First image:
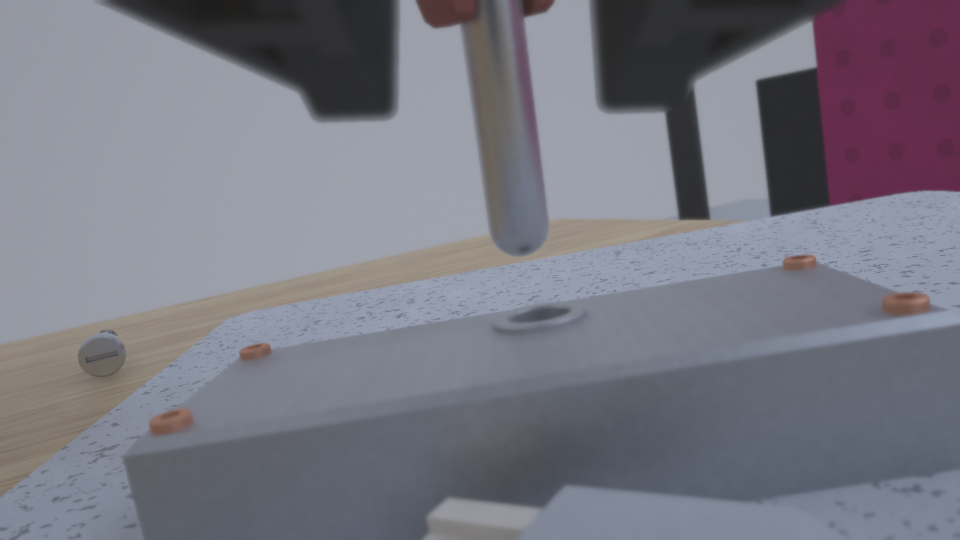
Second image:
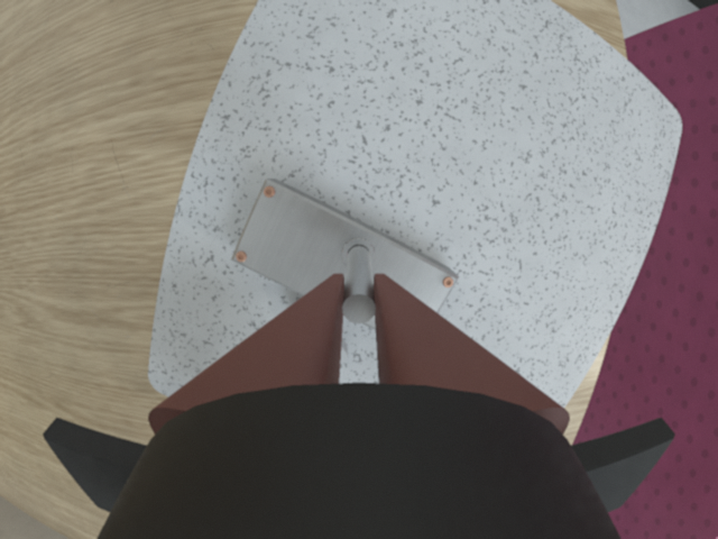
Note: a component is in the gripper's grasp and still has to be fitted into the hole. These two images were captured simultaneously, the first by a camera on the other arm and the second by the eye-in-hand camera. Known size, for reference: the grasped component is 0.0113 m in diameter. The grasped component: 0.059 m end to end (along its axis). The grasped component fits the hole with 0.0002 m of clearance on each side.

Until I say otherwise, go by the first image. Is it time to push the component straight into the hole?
Not yet. Swing the component's back end 6° away from the camera, pivoting on its tip. Move the component 1.2 mm right and 2.6 mm towards the camera. Then slide it straight in.
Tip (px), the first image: [522, 254]
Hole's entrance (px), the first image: [538, 313]
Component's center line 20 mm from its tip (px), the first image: [508, 149]
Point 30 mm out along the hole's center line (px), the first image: [512, 154]
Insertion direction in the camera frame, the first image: [0.17, 0.97, 0.16]
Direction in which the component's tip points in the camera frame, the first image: [0.14, 0.96, 0.26]
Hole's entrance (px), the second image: [358, 254]
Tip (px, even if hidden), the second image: [358, 254]
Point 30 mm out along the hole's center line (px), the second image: [359, 269]
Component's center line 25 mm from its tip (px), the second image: [358, 272]
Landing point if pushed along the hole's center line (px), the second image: [358, 249]
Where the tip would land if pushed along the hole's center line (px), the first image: [532, 311]
